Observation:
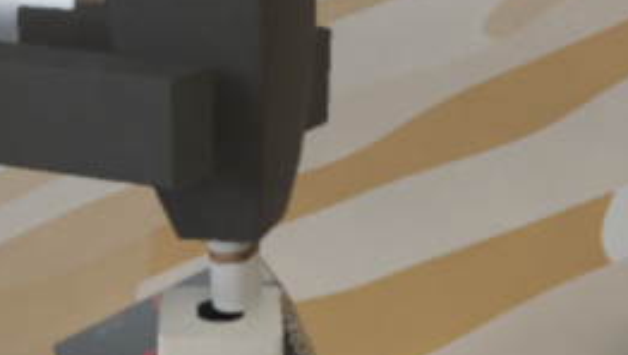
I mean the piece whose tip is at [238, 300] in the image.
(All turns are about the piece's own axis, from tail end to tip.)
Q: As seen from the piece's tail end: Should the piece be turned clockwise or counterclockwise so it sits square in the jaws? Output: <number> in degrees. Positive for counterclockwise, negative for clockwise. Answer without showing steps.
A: -10

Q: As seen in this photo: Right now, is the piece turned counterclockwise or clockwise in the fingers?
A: Counterclockwise
